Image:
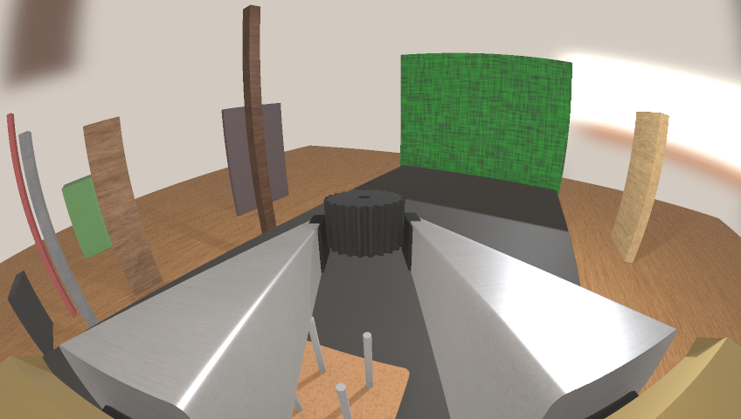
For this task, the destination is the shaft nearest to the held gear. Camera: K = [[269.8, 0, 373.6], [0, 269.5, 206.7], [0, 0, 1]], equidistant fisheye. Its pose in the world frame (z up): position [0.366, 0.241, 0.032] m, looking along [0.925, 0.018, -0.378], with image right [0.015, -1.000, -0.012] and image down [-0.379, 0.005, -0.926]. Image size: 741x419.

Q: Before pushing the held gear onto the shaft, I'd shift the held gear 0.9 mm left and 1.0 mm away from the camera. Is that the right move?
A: Not yet. Swing the held gear's top 8° towards the camera, pivoting on its leading end. Then make that move, and guide it straight on.
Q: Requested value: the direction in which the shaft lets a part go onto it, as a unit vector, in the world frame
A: [0.00, 0.00, -1.00]
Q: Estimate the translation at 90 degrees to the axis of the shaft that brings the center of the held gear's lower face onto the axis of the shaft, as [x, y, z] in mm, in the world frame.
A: [0.9, 1.0, 0.0]
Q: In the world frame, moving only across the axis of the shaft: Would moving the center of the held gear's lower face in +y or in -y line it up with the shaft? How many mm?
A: +y, 1.0 mm
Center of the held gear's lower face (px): (365, 241)
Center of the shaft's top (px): (367, 335)
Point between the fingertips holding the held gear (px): (365, 233)
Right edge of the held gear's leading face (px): (399, 240)
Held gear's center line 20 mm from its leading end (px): (364, 202)
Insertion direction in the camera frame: [0.01, 0.93, 0.38]
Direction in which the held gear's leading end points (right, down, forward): [0.01, 0.97, 0.25]
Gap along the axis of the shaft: 70.7 mm
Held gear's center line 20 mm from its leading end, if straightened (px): (364, 203)
